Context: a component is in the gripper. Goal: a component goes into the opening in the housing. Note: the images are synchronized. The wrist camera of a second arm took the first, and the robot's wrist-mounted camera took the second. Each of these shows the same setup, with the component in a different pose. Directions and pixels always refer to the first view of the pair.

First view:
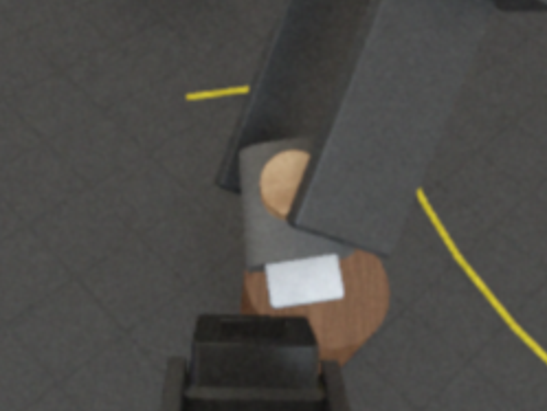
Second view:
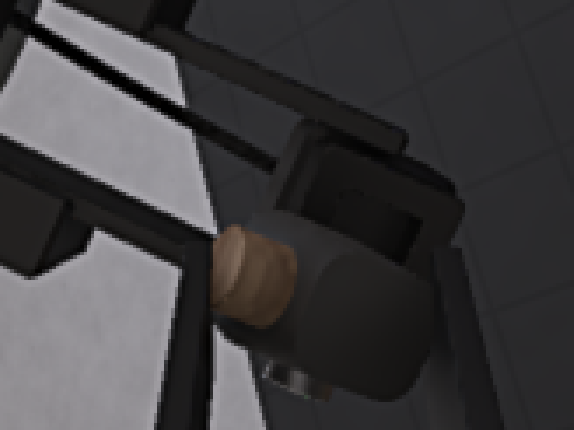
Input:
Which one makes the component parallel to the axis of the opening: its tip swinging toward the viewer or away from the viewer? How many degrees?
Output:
away, 14 degrees
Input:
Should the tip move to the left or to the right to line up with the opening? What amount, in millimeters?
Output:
left, 10 mm
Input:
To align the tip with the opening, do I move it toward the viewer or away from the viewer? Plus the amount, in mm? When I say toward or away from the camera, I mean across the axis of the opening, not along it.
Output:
away, 12 mm
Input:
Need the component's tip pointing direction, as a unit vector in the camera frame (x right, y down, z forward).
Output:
[0.15, 0.98, -0.10]

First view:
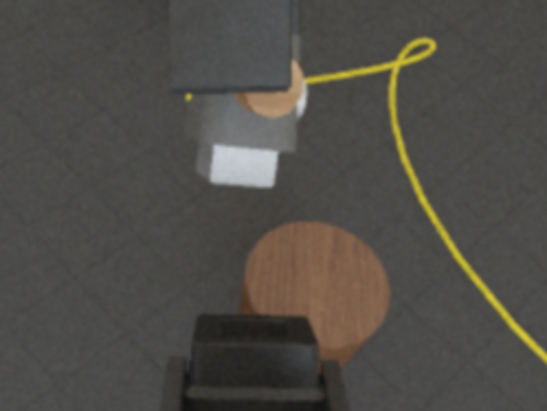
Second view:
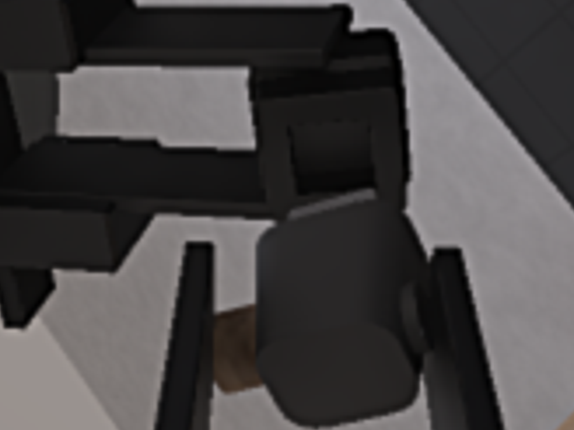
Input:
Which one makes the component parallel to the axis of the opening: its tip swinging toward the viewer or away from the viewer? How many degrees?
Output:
toward, 5 degrees
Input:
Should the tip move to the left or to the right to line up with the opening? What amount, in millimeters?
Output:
right, 5 mm
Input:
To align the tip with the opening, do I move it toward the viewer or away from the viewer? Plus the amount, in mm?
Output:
toward, 2 mm
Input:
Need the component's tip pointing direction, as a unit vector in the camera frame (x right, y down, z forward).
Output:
[-0.12, 0.96, 0.24]

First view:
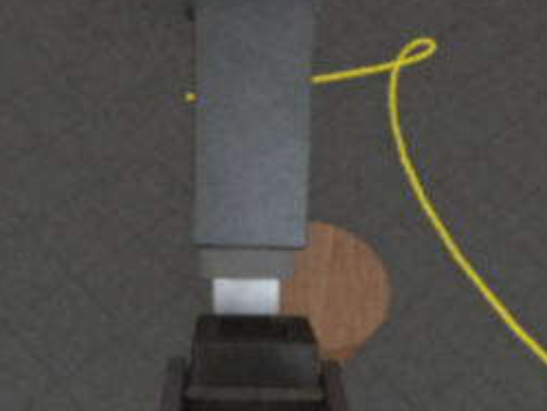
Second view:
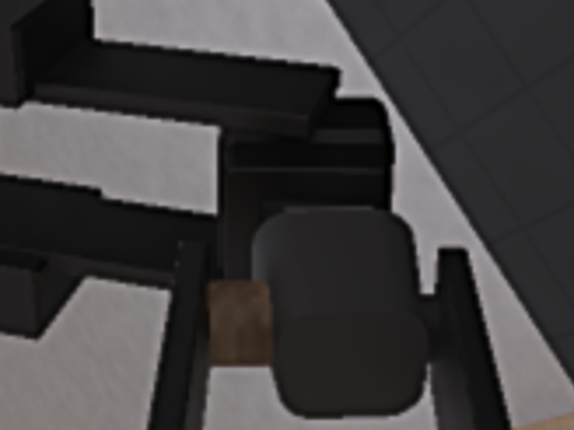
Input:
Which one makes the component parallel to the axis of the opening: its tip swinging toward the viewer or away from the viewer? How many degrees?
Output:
away, 4 degrees
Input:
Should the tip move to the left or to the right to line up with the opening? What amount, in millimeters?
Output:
right, 2 mm
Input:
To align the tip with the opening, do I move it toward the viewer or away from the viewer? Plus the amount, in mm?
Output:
toward, 3 mm
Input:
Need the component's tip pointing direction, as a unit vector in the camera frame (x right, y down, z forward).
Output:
[-0.01, 1.00, 0.08]

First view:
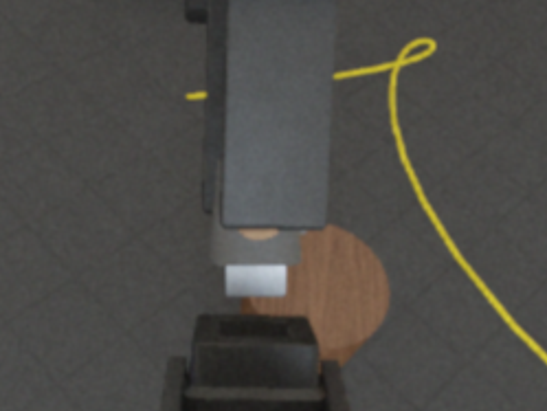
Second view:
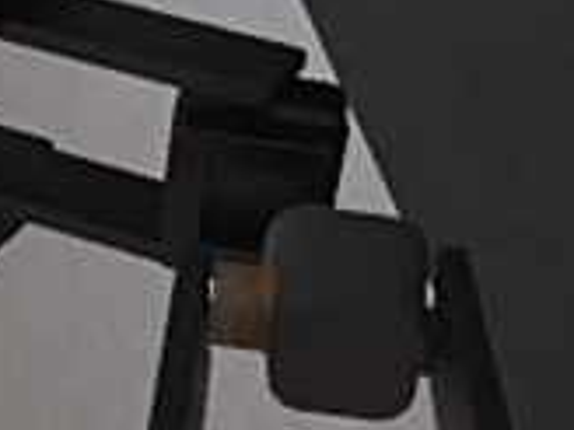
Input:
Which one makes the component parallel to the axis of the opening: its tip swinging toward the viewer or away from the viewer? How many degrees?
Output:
toward, 1 degree
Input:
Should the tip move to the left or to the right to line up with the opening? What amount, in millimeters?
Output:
0 mm
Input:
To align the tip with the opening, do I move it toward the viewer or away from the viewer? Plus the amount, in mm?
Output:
toward, 14 mm
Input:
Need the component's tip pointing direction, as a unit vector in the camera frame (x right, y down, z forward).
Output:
[0.00, 0.99, 0.16]
